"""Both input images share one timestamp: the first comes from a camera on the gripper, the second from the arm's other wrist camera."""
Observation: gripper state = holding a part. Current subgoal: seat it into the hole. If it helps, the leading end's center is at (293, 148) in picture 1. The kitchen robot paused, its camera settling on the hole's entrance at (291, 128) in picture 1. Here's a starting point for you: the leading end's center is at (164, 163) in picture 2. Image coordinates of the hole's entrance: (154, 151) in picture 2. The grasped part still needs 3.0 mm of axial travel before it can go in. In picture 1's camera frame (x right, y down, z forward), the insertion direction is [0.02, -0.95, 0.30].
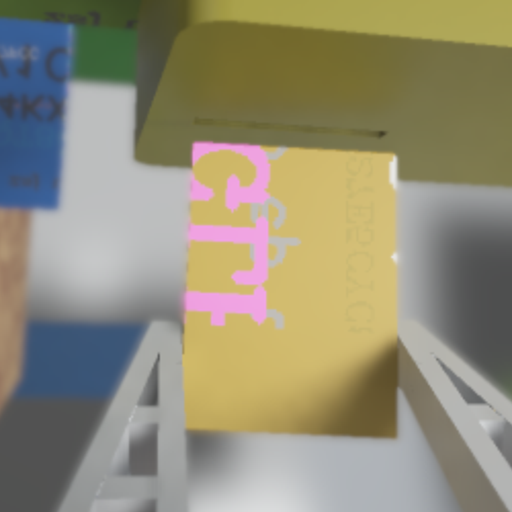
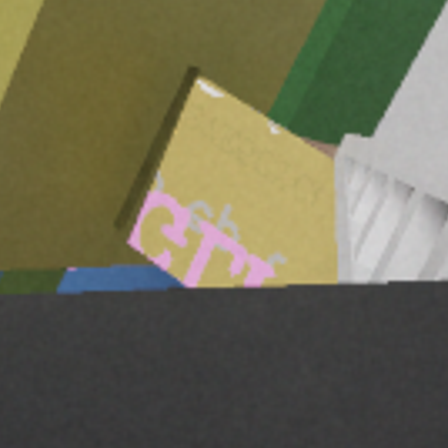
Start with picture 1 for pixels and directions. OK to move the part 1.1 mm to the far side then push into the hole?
Not yet. Tilt the part's back end 3.0° right and 5.2° to the near side, pivoting on its leading end. Roll it 8.1° clockwise, as seen from its back end. Then make that move, and guide it straight in.
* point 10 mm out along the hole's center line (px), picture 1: (293, 208)
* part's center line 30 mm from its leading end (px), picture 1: (287, 413)
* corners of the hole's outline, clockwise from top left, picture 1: (195, 118), (389, 131), (380, 138), (191, 124)
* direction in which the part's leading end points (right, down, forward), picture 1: [0.05, -0.98, 0.20]
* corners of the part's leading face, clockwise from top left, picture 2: (195, 78), (204, 78), (137, 239), (127, 242)
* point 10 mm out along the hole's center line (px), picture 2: (209, 190)
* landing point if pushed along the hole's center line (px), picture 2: (148, 152)
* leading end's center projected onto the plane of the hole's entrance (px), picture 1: (292, 125)
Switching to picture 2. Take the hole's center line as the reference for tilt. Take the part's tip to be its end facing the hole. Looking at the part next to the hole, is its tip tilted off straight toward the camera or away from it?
Its tip is tilted off toward the camera.
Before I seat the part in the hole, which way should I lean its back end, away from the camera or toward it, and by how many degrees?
Toward the camera, by 6.0 degrees.
